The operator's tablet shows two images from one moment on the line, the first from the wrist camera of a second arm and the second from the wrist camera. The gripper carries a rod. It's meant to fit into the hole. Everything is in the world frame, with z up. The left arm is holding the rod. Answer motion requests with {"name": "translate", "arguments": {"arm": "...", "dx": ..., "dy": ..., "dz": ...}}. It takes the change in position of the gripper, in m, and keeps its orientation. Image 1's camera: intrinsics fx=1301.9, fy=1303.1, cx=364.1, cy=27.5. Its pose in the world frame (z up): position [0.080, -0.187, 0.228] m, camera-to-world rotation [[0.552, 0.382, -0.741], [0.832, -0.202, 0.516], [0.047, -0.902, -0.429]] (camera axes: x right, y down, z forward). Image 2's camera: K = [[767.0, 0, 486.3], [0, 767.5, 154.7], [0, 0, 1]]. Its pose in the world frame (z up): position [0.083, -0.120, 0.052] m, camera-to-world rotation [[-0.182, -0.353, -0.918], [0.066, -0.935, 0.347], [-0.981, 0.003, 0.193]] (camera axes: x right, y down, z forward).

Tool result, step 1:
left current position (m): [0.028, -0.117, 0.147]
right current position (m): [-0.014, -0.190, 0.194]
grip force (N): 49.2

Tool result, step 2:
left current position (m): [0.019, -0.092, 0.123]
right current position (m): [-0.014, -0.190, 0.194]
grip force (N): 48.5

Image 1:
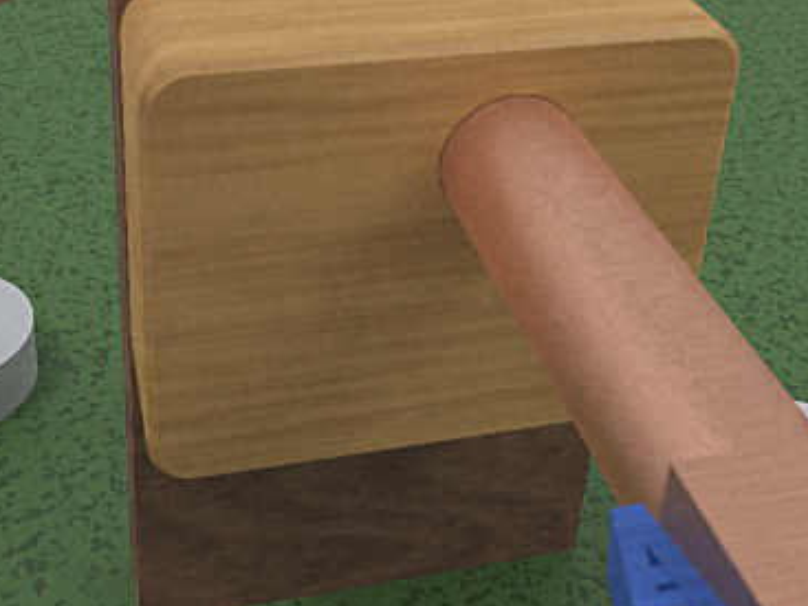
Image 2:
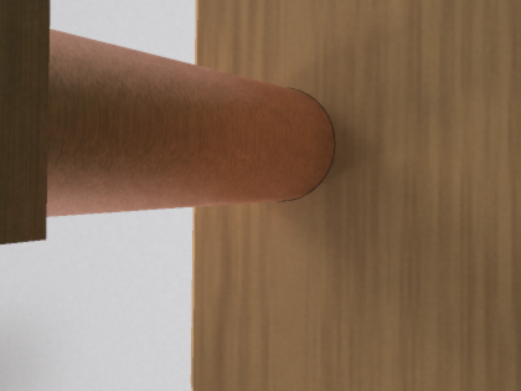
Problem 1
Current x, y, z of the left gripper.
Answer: [0.019, -0.092, 0.123]
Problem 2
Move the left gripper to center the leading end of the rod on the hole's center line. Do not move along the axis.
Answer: {"name": "translate", "arguments": {"arm": "left", "dx": 0.000, "dy": 0.000, "dz": 0.000}}
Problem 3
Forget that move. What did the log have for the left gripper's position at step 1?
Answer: [0.028, -0.117, 0.147]
